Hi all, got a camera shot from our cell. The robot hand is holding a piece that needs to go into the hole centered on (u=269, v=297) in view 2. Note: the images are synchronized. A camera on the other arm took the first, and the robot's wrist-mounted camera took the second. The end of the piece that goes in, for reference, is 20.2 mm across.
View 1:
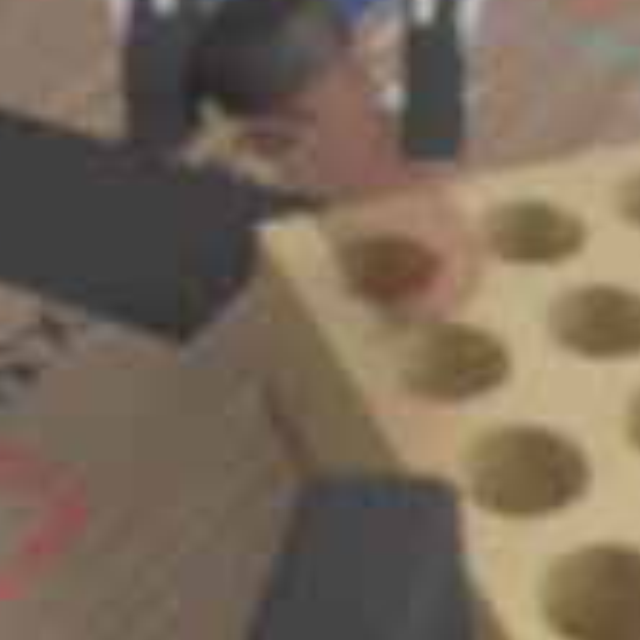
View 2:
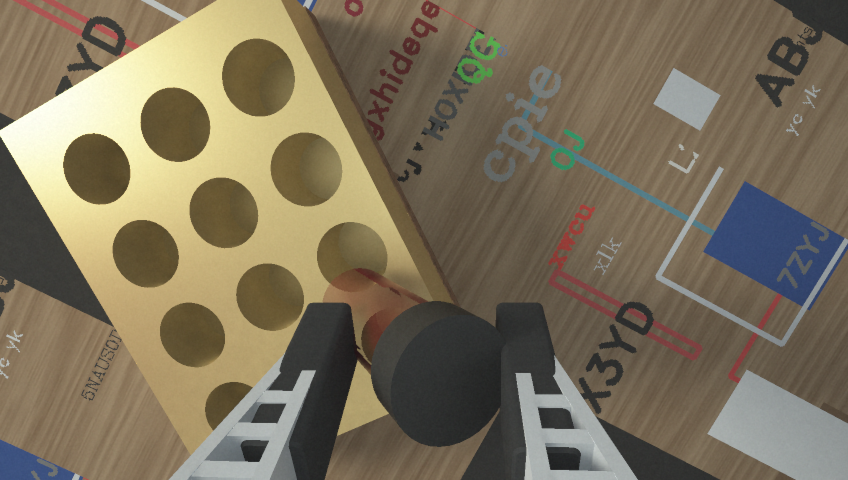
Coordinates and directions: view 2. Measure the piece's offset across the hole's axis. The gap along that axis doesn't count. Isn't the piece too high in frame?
Yes
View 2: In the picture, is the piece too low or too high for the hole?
It's too high in the picture.
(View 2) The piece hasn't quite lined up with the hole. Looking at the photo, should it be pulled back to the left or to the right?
It should be pulled back to the left.
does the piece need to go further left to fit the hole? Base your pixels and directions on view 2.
yes
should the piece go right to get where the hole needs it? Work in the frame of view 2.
no
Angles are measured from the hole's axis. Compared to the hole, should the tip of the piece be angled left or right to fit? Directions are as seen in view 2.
Right.
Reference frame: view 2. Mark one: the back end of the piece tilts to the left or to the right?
right
